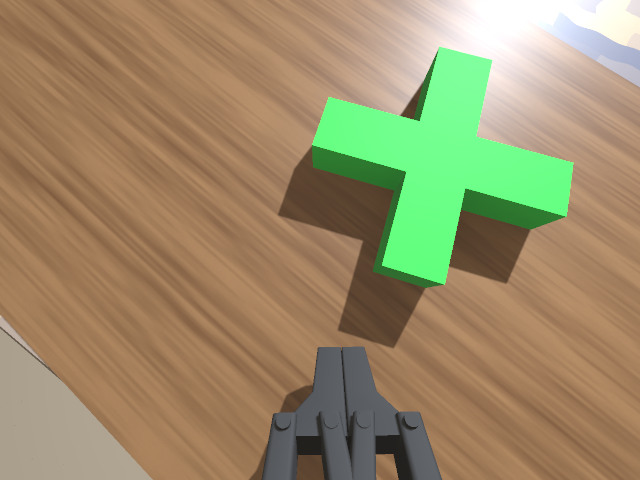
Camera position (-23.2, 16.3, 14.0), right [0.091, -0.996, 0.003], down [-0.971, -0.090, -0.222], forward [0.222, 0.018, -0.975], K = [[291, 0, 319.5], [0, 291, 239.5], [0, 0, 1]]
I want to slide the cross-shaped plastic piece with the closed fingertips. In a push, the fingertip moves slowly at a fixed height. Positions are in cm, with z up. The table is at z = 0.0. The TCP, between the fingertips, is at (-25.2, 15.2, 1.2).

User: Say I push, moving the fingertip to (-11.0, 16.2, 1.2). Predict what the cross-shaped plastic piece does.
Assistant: It slides, and turns clockwise by about 50° (seen from above).

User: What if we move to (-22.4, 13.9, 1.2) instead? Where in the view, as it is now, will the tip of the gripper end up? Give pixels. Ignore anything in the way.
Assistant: (375, 293)

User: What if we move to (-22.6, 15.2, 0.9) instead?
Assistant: (344, 294)
